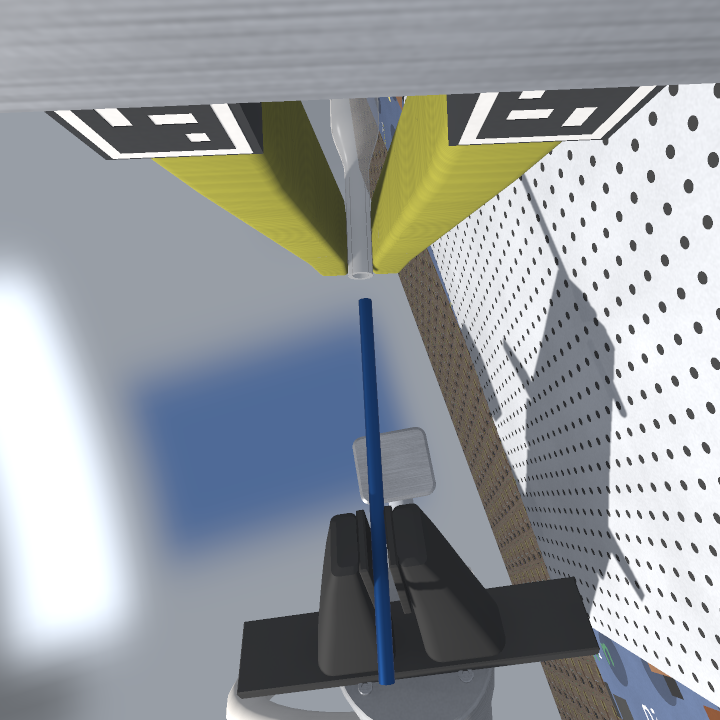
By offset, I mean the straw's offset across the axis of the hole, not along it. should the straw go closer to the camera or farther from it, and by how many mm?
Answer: closer to the camera, 8.6 mm
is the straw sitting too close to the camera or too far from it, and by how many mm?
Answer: too far from the camera, 8.6 mm
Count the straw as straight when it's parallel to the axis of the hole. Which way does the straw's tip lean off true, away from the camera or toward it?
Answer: Away
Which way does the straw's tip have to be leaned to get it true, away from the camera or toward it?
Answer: Toward
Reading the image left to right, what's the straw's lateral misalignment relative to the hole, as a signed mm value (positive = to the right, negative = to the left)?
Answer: +1.0 mm
